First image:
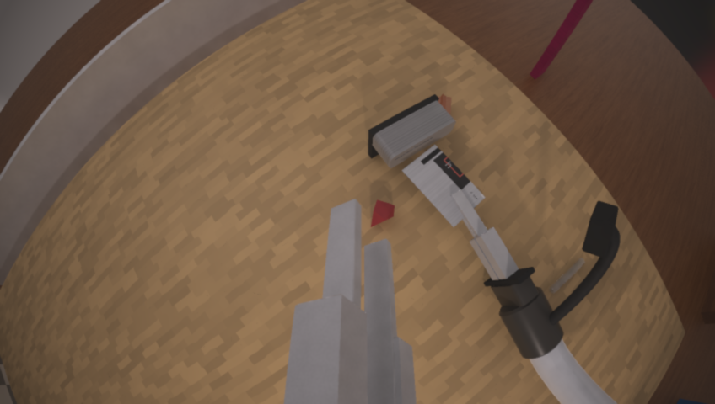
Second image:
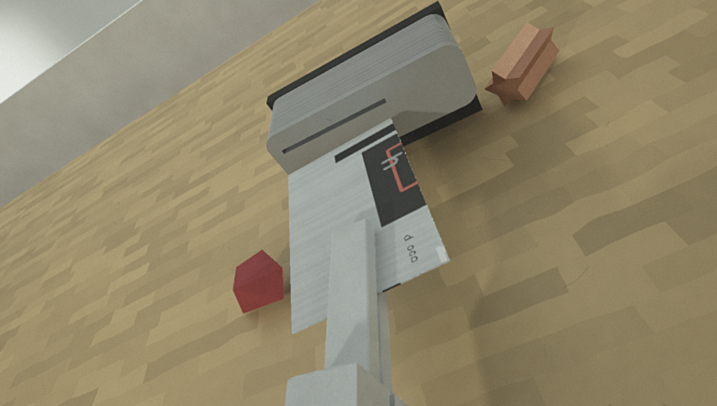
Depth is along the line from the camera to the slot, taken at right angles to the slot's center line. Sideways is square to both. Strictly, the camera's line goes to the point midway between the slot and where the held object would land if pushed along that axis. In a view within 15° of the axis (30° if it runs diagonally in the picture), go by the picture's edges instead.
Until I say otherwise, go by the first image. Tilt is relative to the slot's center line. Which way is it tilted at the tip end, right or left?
left

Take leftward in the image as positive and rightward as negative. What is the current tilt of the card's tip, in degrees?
6°

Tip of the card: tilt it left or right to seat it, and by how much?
Right by 6°

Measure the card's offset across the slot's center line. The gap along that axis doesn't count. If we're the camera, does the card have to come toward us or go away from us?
toward us

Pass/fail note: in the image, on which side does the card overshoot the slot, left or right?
Left

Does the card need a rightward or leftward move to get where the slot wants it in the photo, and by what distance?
Rightward, 1.8 mm
